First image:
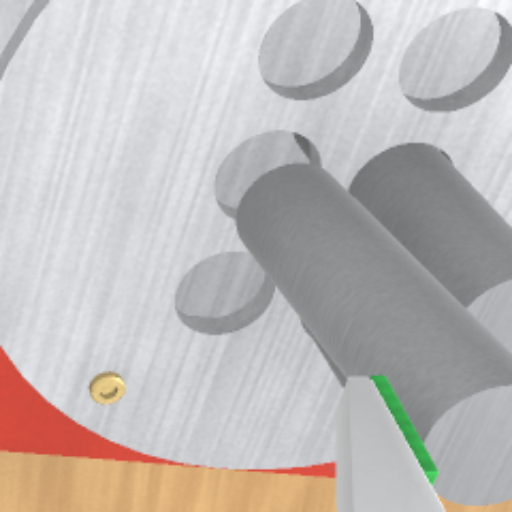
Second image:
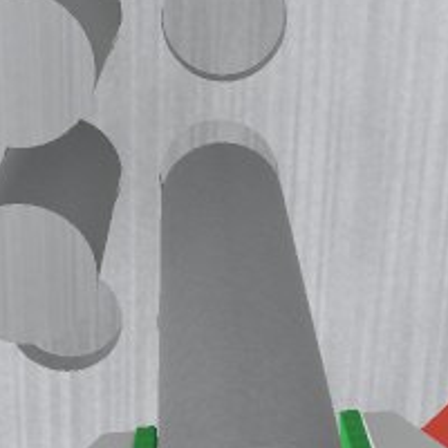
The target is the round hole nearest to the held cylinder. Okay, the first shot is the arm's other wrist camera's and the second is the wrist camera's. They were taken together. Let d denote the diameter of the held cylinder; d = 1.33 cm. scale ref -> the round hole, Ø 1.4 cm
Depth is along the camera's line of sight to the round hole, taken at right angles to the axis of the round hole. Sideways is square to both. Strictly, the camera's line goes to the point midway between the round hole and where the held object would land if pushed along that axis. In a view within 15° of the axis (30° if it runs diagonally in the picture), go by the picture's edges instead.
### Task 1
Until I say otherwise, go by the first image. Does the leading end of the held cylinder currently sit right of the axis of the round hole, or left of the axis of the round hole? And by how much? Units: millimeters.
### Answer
0 mm
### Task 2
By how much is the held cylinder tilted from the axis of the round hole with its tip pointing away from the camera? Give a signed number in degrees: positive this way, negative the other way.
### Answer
5
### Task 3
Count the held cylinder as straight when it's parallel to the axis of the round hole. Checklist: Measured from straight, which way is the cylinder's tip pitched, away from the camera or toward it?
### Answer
The tip is pitched 5° away from the camera.
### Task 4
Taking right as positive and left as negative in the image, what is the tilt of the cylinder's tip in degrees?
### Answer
-3°
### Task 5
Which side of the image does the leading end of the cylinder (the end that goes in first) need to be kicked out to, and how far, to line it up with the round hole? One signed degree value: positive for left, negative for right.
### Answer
-3°
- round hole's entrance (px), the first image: [267, 178]
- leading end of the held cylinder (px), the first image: [288, 212]
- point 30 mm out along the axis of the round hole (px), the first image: [348, 296]
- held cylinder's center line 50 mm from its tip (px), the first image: [463, 410]
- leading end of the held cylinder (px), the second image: [221, 200]
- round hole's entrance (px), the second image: [219, 178]
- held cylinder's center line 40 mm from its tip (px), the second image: [243, 396]
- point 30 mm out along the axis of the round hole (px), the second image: [226, 266]
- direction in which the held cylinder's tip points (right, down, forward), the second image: [-0.05, -0.46, 0.89]
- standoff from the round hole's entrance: 9 mm
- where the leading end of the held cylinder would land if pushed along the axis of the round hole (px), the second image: [219, 177]
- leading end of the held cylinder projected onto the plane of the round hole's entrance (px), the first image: [266, 179]
